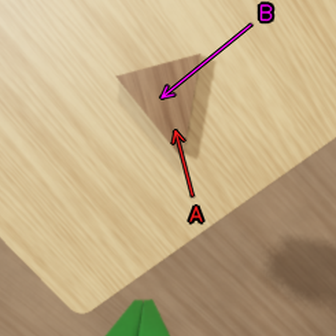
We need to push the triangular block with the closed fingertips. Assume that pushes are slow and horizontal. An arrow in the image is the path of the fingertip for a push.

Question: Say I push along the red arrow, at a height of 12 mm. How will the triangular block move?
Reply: It slides along with almost no turn.

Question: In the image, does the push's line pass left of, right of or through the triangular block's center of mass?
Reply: Through it

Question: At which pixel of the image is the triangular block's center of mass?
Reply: [166, 96]

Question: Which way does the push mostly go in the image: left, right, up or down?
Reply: up

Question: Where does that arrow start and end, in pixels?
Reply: From [192, 195] to [175, 131]
